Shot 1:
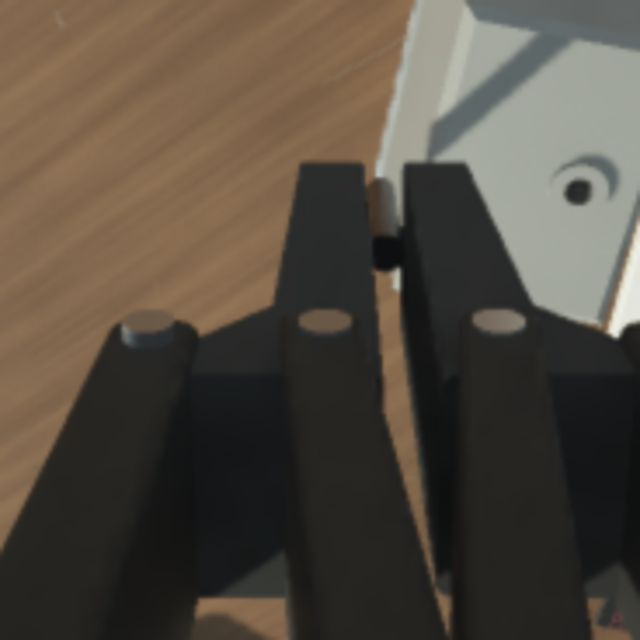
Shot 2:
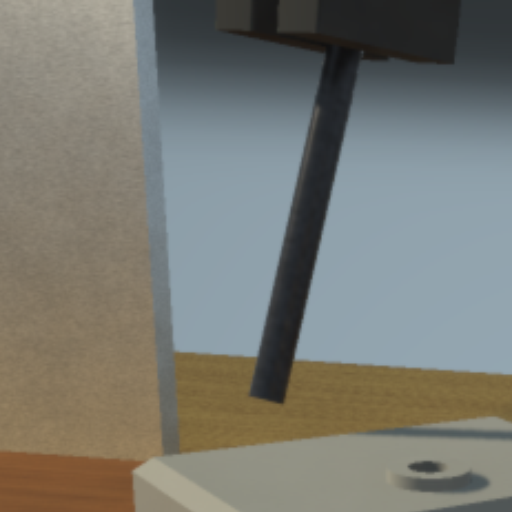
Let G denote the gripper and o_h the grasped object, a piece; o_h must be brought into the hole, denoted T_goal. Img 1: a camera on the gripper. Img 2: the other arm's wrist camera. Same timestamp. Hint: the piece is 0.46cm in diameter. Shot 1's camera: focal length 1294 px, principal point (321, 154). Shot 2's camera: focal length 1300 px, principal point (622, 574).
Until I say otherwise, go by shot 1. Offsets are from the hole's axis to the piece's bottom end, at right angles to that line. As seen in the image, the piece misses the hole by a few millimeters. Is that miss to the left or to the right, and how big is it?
To the left, 31.0 mm
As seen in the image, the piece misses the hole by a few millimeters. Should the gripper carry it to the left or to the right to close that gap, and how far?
To the right, 31.0 mm
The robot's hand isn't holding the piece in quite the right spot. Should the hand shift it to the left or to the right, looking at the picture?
It should shift it to the right.
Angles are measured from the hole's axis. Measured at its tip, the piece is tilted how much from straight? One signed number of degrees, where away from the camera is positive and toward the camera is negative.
+19°
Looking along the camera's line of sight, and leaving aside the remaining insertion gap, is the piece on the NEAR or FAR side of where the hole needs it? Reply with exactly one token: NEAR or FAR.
NEAR
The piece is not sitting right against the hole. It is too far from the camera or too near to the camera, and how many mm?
Too near to the camera, by 9.5 mm.
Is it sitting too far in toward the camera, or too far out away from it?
Too far in toward the camera
